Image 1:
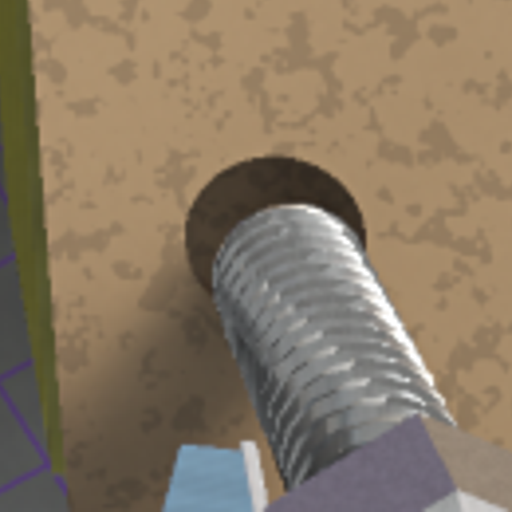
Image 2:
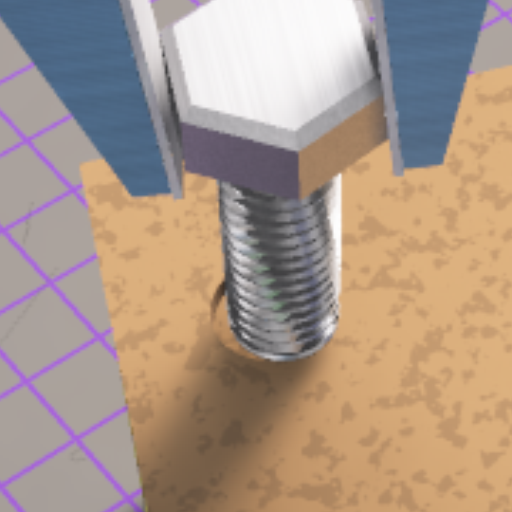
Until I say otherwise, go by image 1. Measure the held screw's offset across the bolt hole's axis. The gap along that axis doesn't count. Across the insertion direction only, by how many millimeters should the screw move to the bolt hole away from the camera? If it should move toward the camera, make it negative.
-2.0 mm
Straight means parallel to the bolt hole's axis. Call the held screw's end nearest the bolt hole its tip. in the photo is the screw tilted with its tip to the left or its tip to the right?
left
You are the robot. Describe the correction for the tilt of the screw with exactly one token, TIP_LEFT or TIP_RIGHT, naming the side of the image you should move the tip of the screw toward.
TIP_RIGHT
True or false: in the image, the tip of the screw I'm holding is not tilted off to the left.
False
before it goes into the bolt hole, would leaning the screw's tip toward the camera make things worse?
yes
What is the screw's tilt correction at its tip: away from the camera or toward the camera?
The tip needs 2° away from the camera.
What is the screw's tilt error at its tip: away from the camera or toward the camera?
The tip is off by 2° toward the camera.
